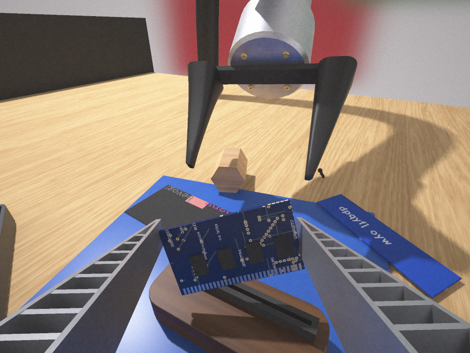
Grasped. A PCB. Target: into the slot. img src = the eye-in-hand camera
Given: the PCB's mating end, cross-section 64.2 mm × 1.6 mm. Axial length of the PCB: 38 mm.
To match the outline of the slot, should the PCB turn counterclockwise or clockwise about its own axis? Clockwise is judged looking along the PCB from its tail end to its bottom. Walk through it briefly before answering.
Across its bottom, its midline runs from [184, 294] to [302, 268]
Matched to the slot, that would run from [196, 273] to [302, 291]
So it's rolled about 29° counterclockwise
Answer: Clockwise

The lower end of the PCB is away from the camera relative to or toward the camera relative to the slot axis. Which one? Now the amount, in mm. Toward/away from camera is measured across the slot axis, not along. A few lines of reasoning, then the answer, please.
Bottom at [242, 281], slot at [249, 294]
Gap along the axis ≈ 10.1 mm
Pushed straight in, it lands at [241, 293]
Its miss has a component of 0.5 px away from the camera
Scale that way ≈ 1.76 px/mm
Offset = 0.5 / 1.76 = 0.3 mm
Answer: Away, 0.3 mm

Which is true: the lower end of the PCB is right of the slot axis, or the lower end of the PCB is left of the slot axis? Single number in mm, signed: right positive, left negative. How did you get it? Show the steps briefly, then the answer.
Bottom at [242, 281], slot at [249, 294]
Gap along the axis ≈ 10.1 mm
Pushed straight in, it lands at [241, 293]
Its miss has a component of 7.6 px left
Scale that way ≈ 1.89 px/mm
Offset = 7.6 / 1.89 = 4.0 mm
Answer: -4.0

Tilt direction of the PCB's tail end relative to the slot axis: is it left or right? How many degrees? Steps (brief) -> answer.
Bottom at [242, 281]
30 mm back along its center line: [226, 229]
If it were straight, that would be at [243, 239]
The difference has a component of 17.9 px left
At about 2.16 px/mm, that's 17.9 / 2.16 = 8.3 mm
Its tail end leans asin(8.3 / 30) = 16° that way, so its bottom points right
Answer: Left, 16°

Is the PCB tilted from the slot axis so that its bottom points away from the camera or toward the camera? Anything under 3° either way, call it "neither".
Toward
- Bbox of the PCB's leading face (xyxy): [184, 267, 302, 295]
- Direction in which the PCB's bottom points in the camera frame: [0.25, 0.93, 0.26]
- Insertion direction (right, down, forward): [0.00, 0.85, 0.53]
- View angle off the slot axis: 33°
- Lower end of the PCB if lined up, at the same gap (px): [250, 282]
